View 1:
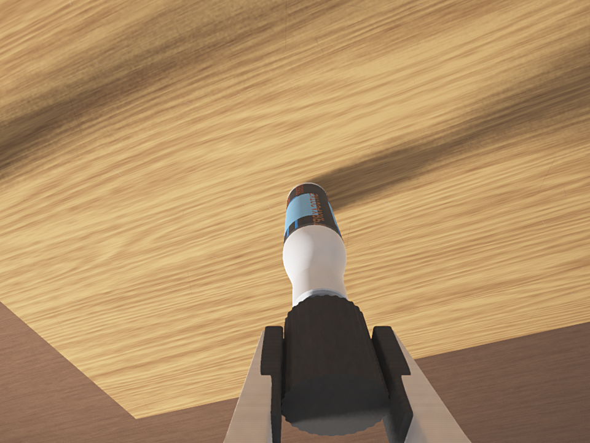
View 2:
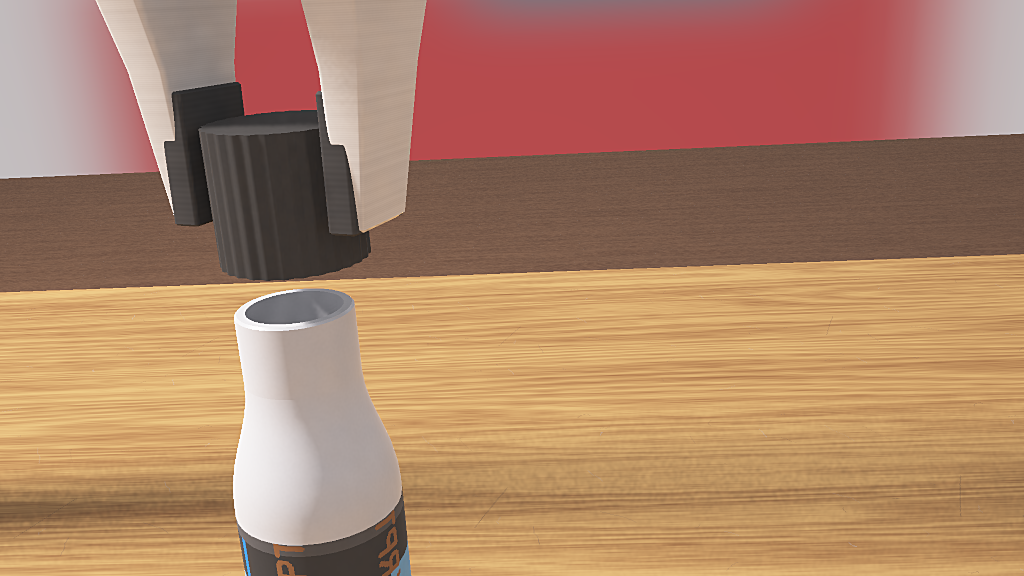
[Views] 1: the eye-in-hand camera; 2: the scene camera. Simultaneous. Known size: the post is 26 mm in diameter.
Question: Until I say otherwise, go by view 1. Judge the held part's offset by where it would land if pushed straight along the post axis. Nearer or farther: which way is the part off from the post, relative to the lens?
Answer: Nearer
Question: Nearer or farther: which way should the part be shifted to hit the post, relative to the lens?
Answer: Farther
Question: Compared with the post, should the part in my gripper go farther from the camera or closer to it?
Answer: It should go farther from the camera.
